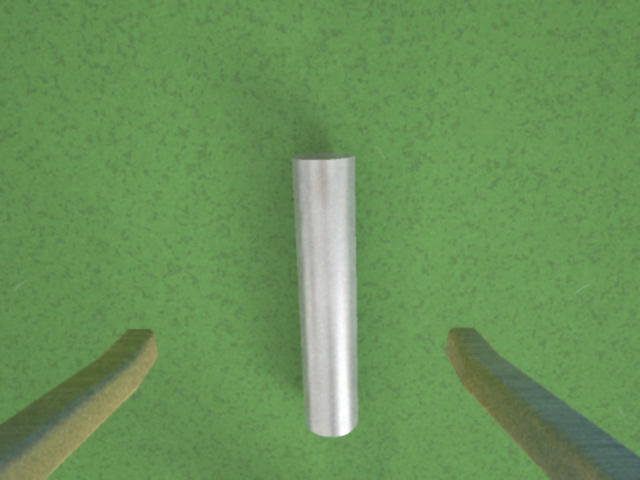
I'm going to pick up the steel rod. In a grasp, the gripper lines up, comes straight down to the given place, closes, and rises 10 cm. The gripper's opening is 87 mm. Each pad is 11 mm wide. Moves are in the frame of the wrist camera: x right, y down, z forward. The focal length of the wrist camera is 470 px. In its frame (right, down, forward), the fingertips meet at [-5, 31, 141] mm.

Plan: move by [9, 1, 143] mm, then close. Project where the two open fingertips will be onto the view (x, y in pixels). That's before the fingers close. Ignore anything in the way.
[253, 293] and [397, 292]

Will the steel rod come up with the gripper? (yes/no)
yes
